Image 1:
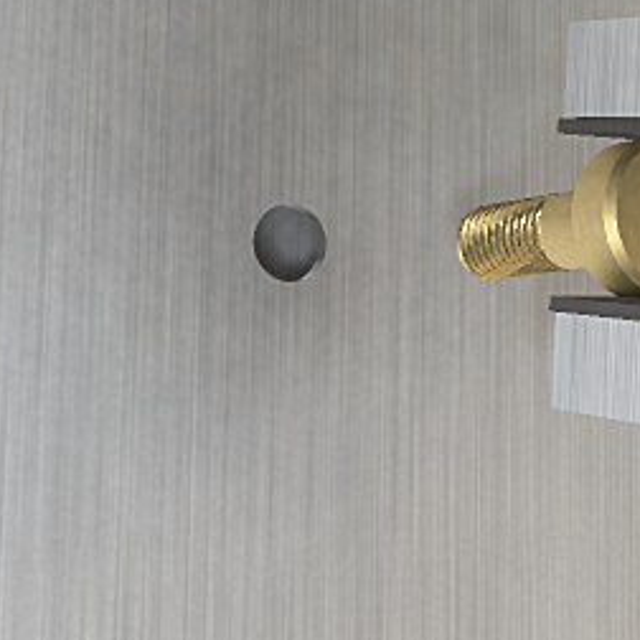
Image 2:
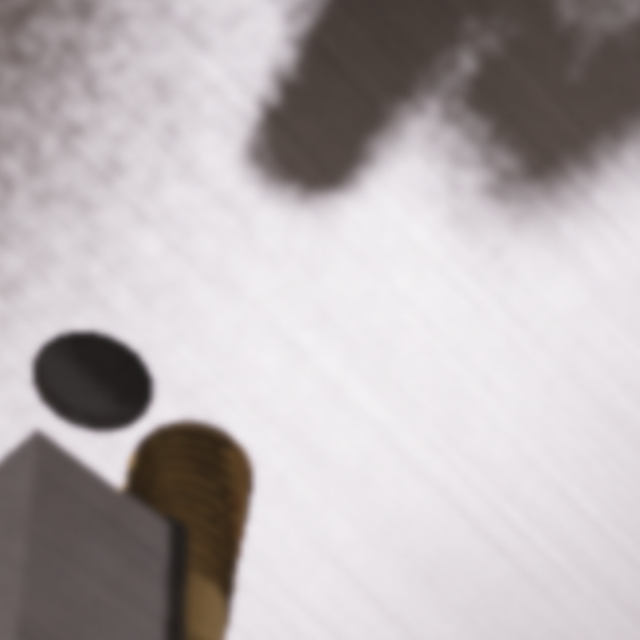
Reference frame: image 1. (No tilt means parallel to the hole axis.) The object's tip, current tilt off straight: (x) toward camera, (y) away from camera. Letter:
x
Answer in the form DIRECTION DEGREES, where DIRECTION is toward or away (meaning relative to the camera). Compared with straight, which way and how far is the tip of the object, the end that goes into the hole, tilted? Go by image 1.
toward 6
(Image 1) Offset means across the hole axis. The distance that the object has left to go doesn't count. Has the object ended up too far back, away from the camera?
Yes
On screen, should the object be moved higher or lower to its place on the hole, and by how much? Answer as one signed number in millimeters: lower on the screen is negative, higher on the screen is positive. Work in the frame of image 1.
+4.6 mm
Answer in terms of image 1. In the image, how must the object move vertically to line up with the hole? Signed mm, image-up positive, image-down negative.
+4.6 mm
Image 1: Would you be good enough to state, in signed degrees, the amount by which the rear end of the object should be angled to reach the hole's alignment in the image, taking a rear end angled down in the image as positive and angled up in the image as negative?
-2°
